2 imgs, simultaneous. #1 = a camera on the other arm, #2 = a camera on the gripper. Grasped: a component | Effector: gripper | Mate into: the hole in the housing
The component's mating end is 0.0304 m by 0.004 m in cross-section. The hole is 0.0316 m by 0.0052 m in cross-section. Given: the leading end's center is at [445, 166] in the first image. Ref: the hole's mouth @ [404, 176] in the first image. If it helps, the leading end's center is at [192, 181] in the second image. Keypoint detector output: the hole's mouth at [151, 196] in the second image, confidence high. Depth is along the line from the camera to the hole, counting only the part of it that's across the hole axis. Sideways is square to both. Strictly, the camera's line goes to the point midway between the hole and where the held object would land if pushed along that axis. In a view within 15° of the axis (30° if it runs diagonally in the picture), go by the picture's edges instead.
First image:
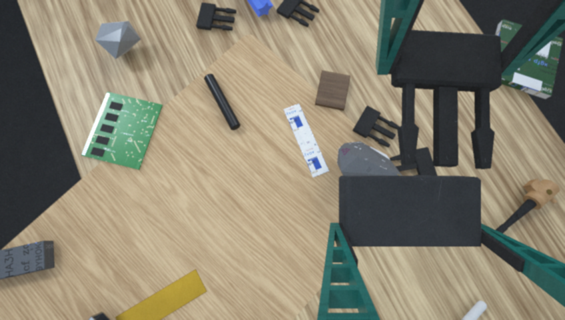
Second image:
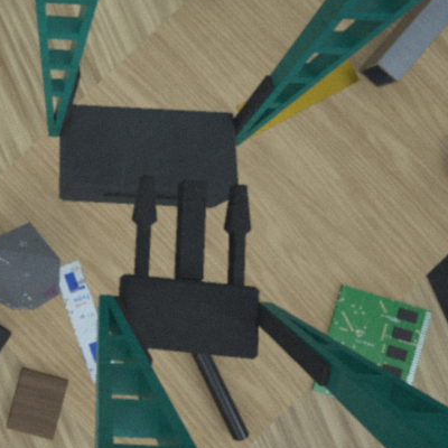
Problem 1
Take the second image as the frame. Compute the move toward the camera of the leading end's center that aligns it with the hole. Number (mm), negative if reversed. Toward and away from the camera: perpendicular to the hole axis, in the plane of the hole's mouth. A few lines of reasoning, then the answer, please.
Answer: The second image: leading end at [192, 181], hole at [151, 196]
The first image: leading end at [445, 166], hole at [404, 176]
Let g be the gap along the axis, d the offset away from the second image's camera, and s the offset to the right in the second image
s ≈ 11.5 mm
In the second image it looks -3.7 mm out along the axis: 0.97 g + 0.25 d - 0.01 s = -3.7
In the first image it looks 12.2 mm across the axis (right is positive): -0.66 d - 0.75 s = 12.2
Solving: g = 4.4 mm, d = -31.6 mm
=> -31.6

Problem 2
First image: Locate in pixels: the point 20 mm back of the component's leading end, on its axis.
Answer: [445, 105]

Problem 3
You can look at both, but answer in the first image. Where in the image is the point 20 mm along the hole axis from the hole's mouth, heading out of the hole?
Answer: [404, 129]

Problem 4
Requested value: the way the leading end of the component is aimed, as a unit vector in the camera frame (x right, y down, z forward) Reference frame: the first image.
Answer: [-0.05, 0.99, -0.11]

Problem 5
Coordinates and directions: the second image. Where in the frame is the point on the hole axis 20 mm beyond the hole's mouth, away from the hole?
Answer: [153, 257]

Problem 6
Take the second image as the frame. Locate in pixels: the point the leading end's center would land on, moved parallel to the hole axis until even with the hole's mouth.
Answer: [191, 165]

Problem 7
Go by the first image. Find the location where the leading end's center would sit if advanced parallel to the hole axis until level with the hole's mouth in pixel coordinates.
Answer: [445, 180]

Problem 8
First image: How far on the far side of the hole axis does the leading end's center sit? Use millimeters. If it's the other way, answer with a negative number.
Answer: -30.5

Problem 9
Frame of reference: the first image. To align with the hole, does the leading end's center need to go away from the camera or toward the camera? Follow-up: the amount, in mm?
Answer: 30.5 mm away

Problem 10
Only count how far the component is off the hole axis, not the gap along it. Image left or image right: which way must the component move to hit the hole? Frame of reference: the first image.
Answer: Image left

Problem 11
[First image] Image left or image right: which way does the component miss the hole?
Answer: Image right
